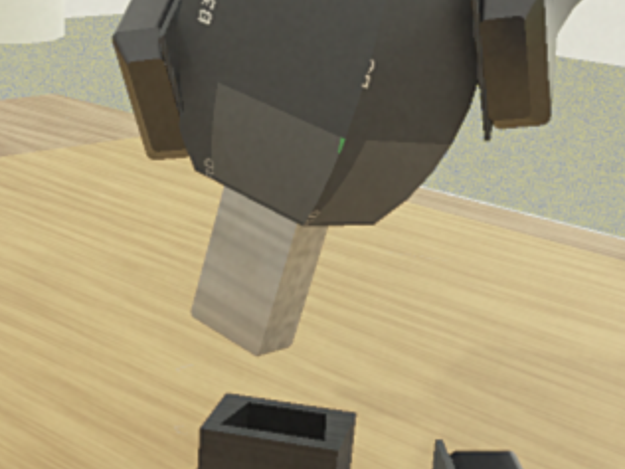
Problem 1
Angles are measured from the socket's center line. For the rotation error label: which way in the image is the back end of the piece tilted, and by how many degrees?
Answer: Right, 12°
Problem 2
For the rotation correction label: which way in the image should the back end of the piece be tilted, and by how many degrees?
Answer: Left, 12°
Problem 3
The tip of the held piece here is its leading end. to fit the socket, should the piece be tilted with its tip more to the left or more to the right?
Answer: right
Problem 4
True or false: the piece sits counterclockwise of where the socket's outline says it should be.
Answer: False.
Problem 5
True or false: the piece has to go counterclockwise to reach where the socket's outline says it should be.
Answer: True.
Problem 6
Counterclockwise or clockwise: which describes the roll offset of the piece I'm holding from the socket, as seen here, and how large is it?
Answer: Clockwise, 31°.
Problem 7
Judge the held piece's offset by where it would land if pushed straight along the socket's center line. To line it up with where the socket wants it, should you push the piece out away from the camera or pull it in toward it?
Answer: Pull in
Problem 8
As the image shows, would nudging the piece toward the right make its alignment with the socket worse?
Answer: No
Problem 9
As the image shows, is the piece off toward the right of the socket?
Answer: No
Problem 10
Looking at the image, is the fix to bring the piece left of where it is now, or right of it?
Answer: The fix is to bring it right.
